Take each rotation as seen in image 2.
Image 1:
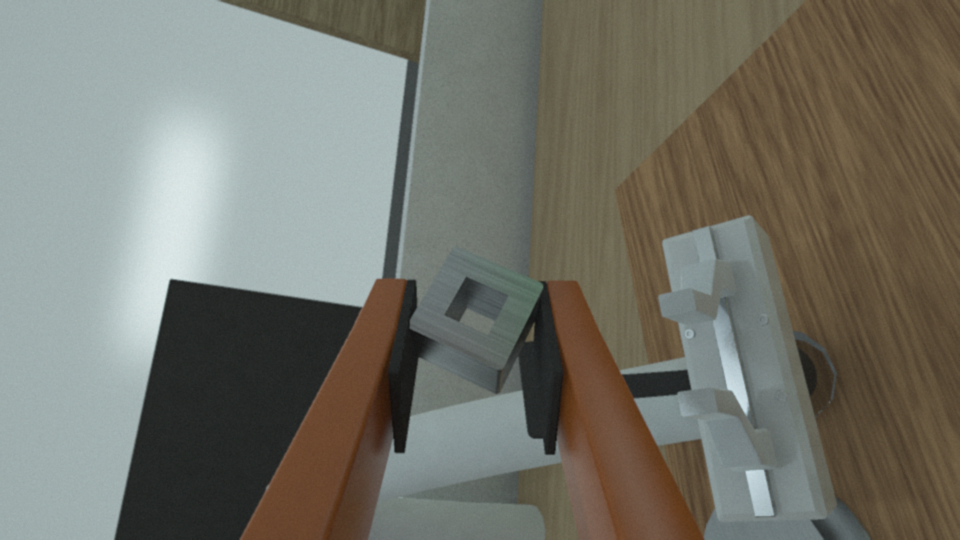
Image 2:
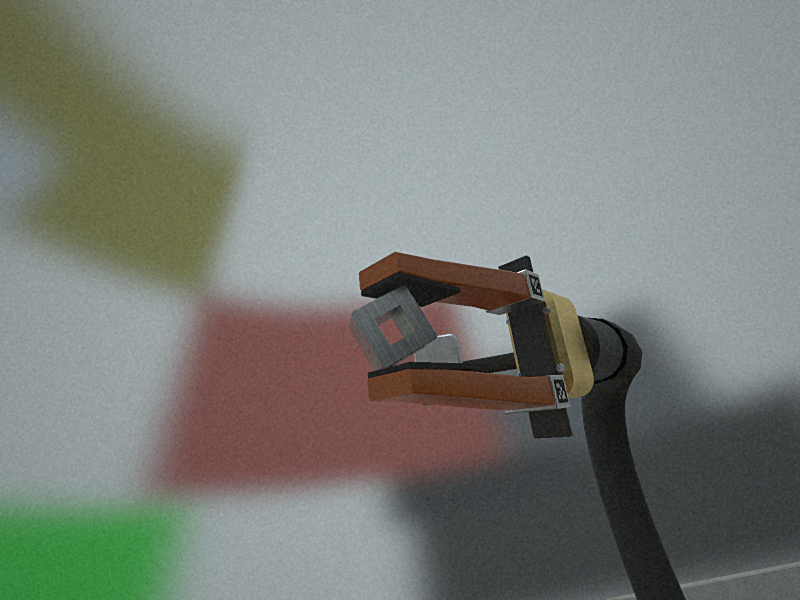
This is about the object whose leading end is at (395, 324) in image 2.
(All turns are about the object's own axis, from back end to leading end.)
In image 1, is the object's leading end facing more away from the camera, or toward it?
away
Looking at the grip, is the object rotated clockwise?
no
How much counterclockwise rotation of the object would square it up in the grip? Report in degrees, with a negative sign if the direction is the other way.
-26
